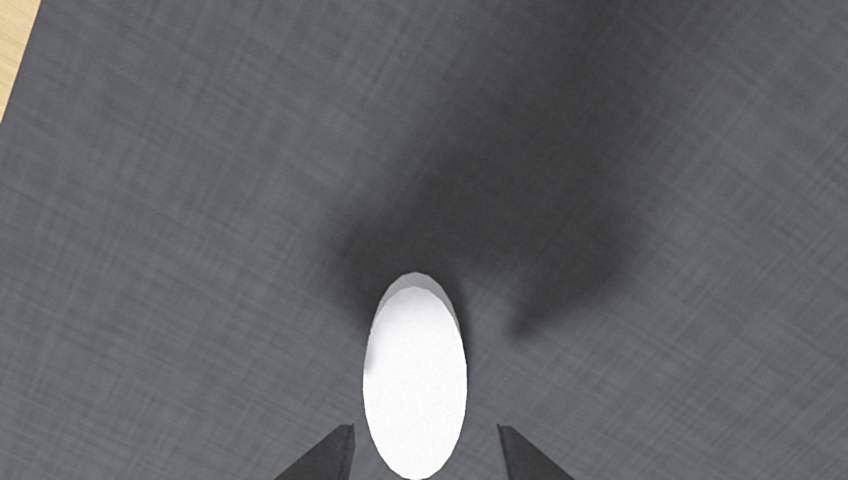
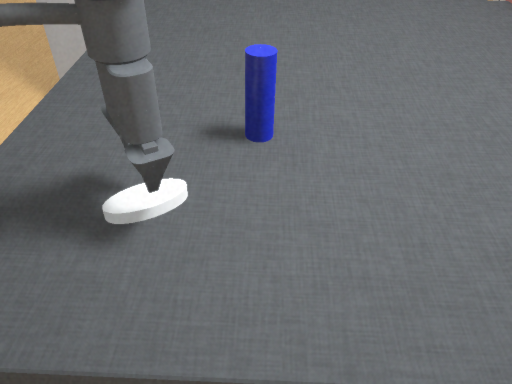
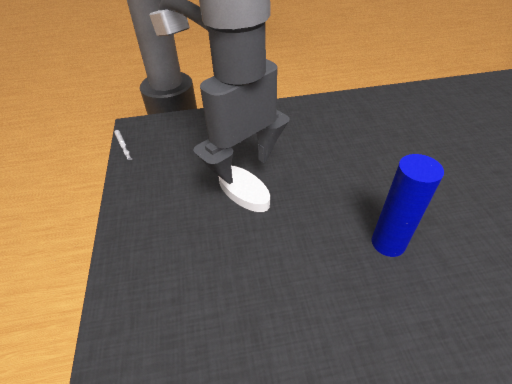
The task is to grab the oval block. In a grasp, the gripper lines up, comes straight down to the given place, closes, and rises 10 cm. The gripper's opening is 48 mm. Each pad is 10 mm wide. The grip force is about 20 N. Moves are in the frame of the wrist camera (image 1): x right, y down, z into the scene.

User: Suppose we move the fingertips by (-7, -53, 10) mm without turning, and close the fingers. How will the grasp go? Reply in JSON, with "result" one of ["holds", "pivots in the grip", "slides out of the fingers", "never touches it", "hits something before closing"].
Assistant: {"result": "slides out of the fingers"}

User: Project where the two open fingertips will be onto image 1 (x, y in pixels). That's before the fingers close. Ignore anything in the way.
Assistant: (339, 277) and (472, 278)

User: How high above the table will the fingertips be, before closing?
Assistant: 10 mm
